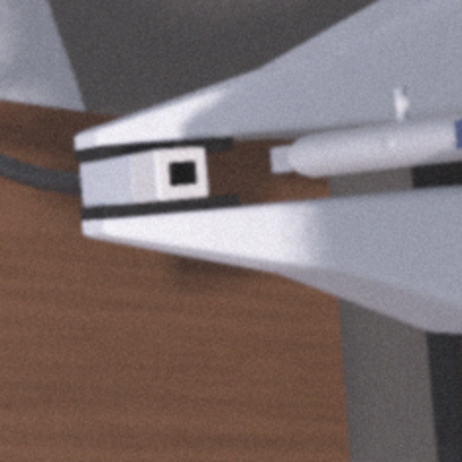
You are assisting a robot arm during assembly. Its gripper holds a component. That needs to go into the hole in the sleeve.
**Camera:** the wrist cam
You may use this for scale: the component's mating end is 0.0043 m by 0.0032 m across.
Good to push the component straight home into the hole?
Yes. It's lined up and straight, so guide it straight in.
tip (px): x=285, y=159
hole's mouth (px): x=182, y=173
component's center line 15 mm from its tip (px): x=369, y=148
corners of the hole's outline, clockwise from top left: x=167, y=162, x=195, y=159, x=197, y=184, x=169, y=186
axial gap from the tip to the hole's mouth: 23 mm
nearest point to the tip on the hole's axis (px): x=285, y=159
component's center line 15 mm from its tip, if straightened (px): x=369, y=148
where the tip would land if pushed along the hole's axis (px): x=182, y=173
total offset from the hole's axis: 0 mm
